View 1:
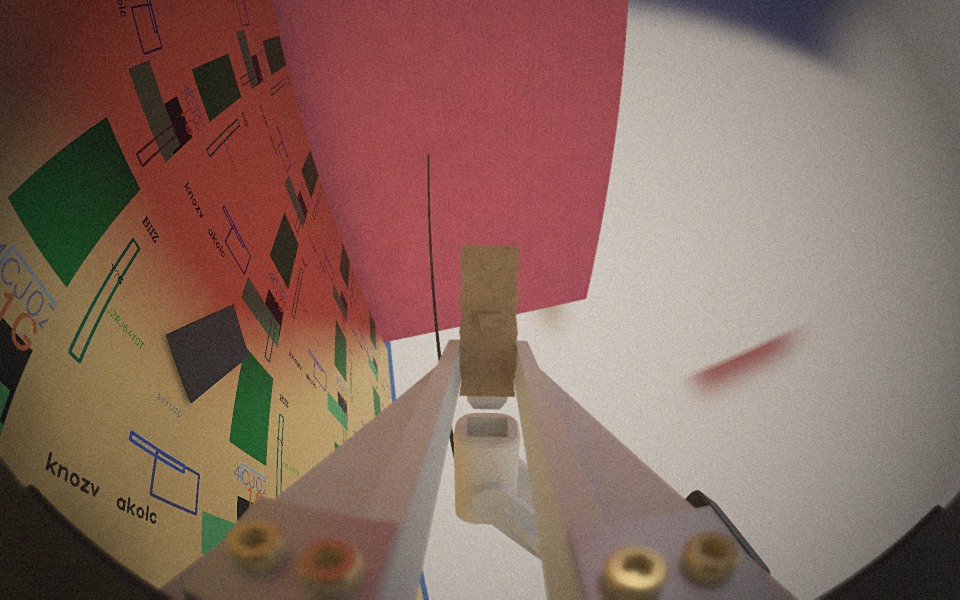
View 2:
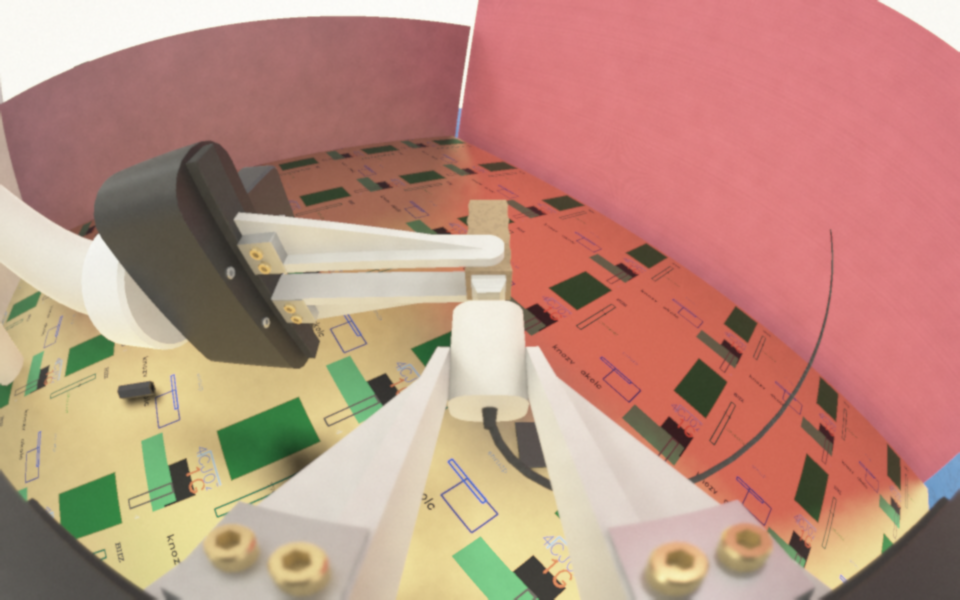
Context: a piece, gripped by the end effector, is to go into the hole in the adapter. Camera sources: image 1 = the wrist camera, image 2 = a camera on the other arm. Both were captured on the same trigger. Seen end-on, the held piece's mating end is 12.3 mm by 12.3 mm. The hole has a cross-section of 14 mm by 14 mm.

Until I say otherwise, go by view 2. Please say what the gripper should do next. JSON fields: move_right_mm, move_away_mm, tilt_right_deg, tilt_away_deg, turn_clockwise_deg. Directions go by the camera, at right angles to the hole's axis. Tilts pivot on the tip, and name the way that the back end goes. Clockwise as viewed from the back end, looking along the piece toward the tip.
{"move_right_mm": 0.1, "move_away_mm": -0.3, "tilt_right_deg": 0, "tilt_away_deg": 0, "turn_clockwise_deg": 0}
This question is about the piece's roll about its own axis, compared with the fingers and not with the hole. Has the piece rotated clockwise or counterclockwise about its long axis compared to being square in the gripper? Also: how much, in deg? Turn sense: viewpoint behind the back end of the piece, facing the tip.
0 degrees
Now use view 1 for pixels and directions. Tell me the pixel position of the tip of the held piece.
[487, 404]
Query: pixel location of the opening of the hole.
[487, 426]
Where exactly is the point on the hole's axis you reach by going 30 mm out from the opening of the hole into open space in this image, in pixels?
[489, 340]
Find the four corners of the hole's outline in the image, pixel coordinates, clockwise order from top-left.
[467, 416], [507, 417], [509, 437], [464, 436]
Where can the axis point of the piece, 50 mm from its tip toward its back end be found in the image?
[490, 247]
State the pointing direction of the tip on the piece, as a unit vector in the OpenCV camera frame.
[-0.01, 0.99, 0.15]
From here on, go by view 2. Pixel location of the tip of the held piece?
[488, 299]
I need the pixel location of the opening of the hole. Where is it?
[489, 318]
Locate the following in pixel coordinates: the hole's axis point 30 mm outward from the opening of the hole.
[488, 257]
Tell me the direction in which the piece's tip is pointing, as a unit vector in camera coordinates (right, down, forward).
[-0.01, 0.78, -0.62]
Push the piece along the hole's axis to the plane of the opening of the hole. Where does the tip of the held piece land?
[488, 318]
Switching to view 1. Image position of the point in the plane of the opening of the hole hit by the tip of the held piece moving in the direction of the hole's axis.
[486, 426]
